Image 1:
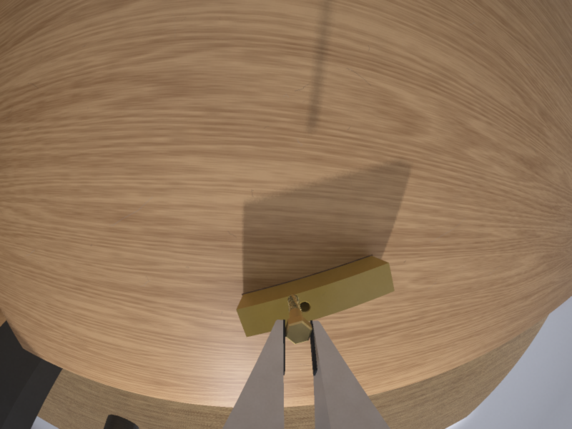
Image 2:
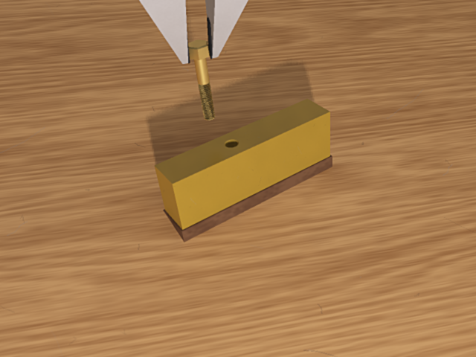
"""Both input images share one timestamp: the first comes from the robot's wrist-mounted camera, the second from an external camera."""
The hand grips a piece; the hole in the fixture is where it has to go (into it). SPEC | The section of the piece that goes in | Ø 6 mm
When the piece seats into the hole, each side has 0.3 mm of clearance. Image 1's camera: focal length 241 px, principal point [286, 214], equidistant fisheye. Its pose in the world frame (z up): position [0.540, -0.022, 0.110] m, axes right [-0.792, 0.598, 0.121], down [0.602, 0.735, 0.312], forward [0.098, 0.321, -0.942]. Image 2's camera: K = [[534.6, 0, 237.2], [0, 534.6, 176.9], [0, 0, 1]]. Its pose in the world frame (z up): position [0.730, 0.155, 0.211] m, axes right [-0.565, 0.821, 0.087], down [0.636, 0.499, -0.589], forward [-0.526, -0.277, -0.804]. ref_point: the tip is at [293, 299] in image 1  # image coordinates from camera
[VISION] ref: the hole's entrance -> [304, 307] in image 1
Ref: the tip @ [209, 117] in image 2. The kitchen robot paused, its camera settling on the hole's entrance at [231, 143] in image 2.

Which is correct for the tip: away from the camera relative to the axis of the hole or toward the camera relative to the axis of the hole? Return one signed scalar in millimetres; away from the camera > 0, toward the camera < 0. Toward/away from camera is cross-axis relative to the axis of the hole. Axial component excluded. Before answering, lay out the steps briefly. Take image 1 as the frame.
Image 1: tip at [293, 299], hole at [304, 307]
Image 2: tip at [209, 117], hole at [231, 143]
Let g be the gap along the axis, d the offset away from image 1's camera, and s the offset to the right in image 1
s ≈ -5.2 mm
In image 1 it looks -5.7 mm out along the axis: 0.38 g + 0.93 d + 0.04 s = -5.7
In image 2 it looks 14.6 mm out along the axis: 0.83 g - 0.5 d + 0.23 s = 14.6
Solving: g = 12.4 mm, d = -11.0 mm
Answer: -11.0
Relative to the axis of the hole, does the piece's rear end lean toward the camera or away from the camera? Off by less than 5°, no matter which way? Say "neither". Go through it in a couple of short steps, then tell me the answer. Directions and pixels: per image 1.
If it were straight, the piece would be seen about 20° from end-on
It's seen about 20° from end-on
Its rear end leans 20 - 20 = 0°
Answer: neither
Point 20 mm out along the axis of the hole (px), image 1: [308, 320]
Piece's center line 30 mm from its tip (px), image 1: [296, 322]
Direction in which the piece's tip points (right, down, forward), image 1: [-0.02, 0.01, 1.00]
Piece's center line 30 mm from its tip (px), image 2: [200, 63]
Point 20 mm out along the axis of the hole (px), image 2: [227, 109]
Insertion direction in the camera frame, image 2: [0.10, 0.79, 0.60]
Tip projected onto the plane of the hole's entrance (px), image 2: [212, 137]
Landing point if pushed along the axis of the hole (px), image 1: [291, 292]
